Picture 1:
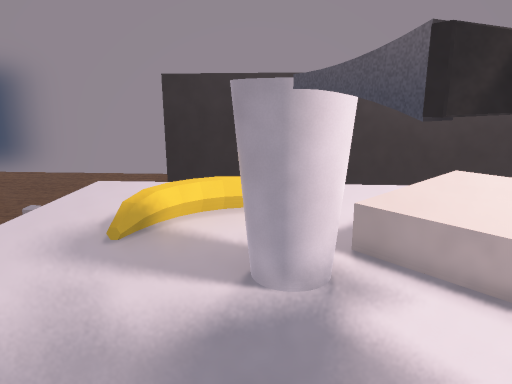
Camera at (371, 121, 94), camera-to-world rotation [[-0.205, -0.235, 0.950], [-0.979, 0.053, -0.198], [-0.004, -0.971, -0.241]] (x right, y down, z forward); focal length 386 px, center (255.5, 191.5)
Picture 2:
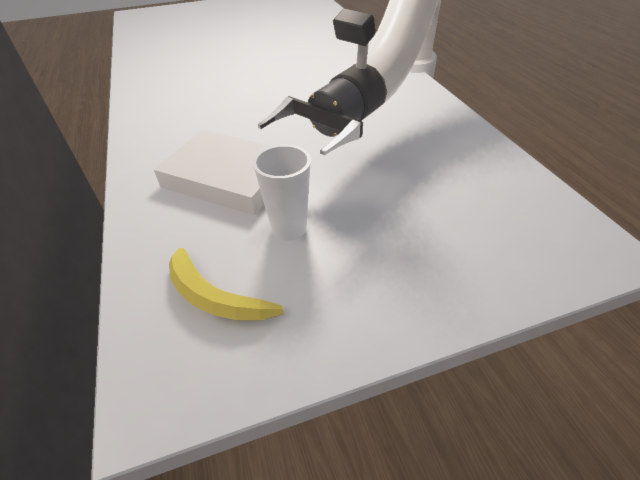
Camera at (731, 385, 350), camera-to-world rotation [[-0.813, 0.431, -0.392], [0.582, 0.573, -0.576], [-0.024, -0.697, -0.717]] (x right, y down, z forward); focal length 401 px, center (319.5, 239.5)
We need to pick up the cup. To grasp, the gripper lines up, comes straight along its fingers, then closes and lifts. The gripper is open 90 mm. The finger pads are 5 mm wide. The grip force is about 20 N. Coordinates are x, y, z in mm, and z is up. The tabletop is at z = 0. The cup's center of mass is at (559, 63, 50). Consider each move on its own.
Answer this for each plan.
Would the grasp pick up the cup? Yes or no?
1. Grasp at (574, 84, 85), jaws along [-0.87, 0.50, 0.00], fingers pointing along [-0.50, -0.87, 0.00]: No
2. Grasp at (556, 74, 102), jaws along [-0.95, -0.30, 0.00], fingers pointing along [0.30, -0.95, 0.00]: Yes
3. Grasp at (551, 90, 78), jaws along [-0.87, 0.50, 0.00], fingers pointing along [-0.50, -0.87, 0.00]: No
